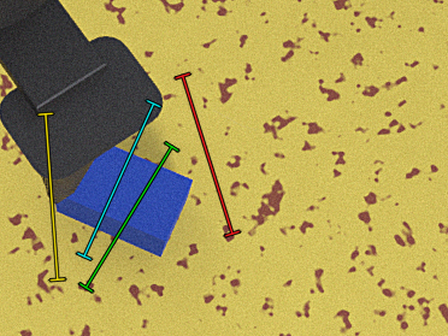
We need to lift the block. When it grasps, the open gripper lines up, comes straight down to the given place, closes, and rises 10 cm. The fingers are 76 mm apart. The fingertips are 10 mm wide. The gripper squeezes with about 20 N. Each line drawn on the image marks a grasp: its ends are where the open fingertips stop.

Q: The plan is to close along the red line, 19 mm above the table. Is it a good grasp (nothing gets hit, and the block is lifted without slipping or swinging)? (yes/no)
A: no
